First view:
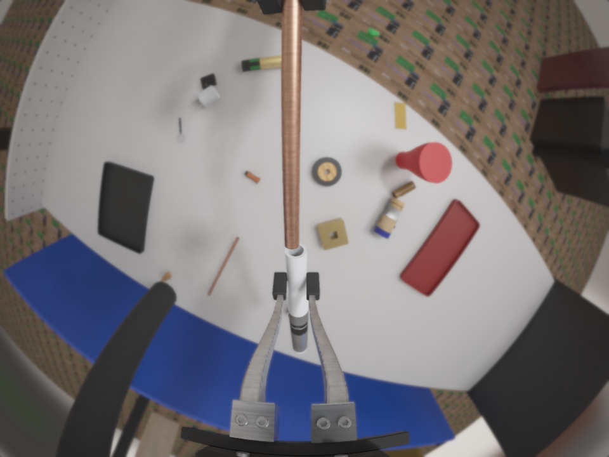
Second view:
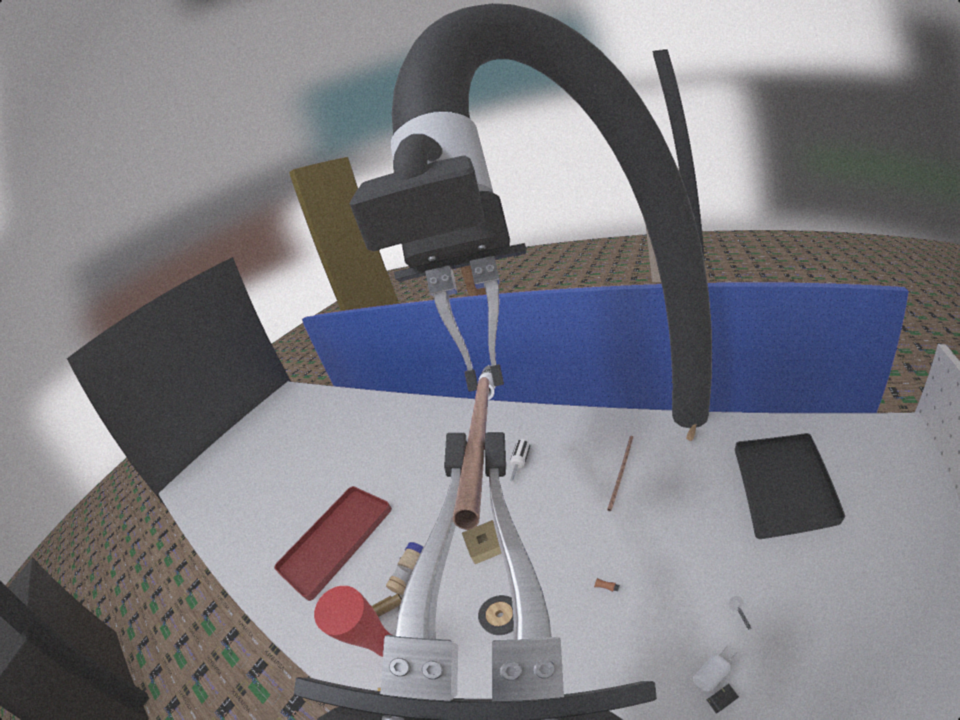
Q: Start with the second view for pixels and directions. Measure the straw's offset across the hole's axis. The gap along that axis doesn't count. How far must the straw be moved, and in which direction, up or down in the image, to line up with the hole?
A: 8 mm down
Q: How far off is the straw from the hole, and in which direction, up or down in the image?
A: 8 mm up
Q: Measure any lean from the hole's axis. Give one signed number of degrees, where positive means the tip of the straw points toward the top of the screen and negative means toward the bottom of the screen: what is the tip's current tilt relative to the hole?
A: 7
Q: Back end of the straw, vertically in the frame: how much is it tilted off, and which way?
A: 7°, down
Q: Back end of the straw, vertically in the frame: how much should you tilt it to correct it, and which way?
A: 7°, up
